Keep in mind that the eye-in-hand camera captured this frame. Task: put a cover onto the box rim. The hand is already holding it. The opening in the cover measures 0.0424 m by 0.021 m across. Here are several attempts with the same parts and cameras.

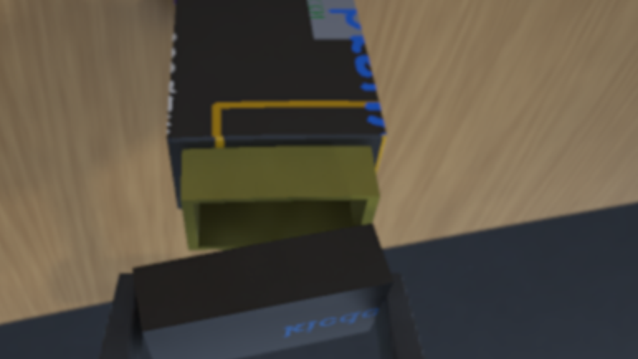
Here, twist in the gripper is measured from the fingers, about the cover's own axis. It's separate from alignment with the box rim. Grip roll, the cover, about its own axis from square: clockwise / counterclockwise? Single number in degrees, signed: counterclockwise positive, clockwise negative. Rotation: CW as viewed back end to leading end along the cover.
-1

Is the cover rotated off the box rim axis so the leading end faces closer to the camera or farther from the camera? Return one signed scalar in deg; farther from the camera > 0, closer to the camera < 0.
-4
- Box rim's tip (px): [279, 224]

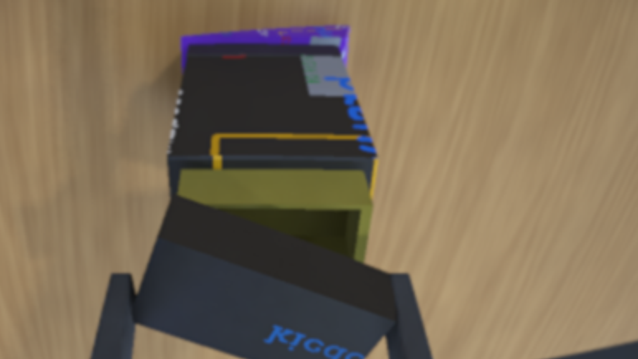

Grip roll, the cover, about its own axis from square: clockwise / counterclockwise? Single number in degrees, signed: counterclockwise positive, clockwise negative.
-20

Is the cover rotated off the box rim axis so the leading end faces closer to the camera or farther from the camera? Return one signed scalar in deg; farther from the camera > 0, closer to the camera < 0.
-2
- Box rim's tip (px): [274, 241]

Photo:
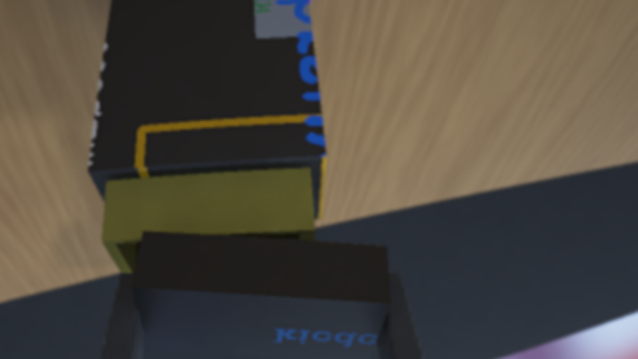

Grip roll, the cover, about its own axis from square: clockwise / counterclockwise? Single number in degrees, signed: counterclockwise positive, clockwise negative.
0

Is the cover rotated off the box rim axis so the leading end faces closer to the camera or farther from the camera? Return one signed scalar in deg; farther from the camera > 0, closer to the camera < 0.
11
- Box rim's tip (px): [212, 256]
